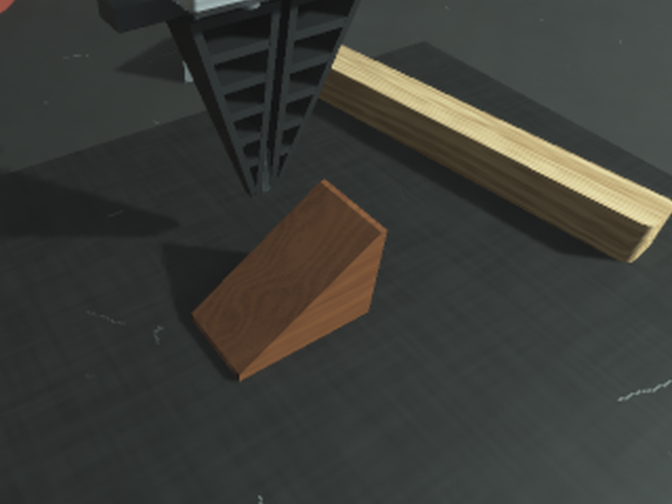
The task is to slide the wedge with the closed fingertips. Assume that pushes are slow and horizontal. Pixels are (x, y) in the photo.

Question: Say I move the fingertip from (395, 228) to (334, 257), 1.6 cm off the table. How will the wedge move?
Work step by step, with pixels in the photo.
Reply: In the photo, it goes mostly left.
The center of mass is at (300, 280). Projected to the push's height, it's at (301, 272).
The push's line passes through the center of mass.
Pushing left, through the center of mass, slides it with almost no turn.
Answer: It slides along with almost no turn.
